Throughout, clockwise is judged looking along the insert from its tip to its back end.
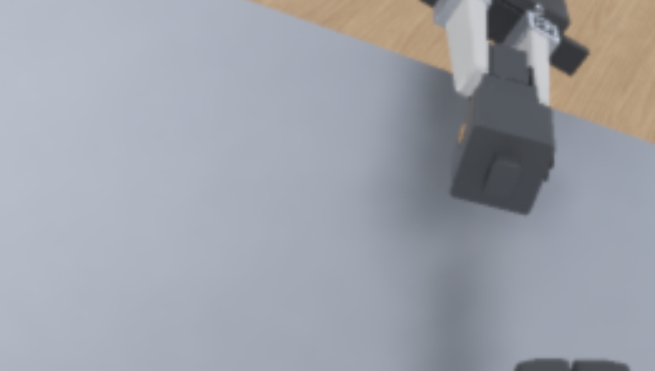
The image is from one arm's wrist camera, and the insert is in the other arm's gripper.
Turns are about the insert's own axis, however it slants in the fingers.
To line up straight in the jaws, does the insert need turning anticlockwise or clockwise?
Clockwise
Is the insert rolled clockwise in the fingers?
No
